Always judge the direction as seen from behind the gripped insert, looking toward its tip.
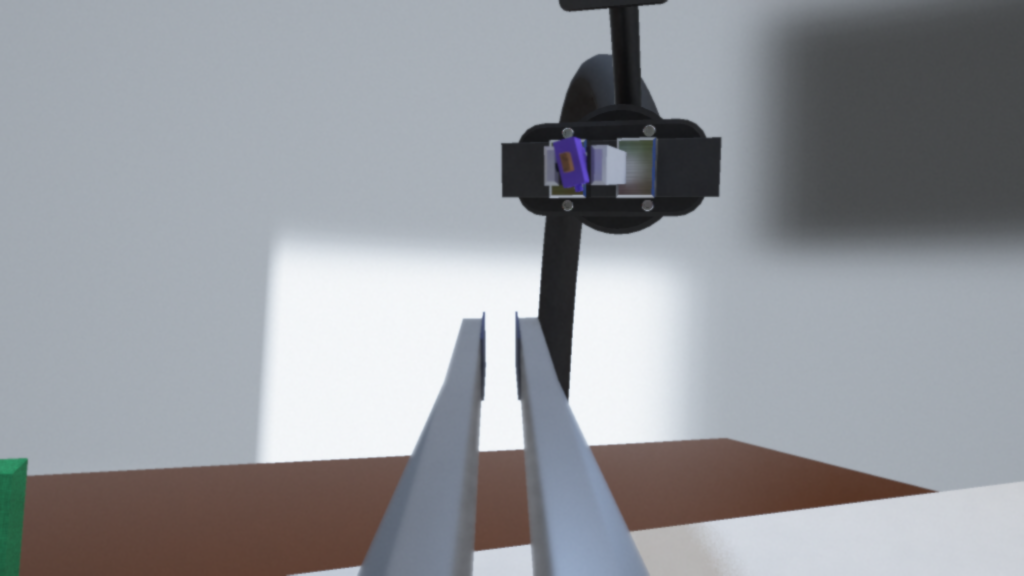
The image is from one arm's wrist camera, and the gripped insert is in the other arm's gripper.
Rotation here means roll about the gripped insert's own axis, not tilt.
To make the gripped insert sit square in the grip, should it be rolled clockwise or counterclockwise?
counterclockwise

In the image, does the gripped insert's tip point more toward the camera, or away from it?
toward
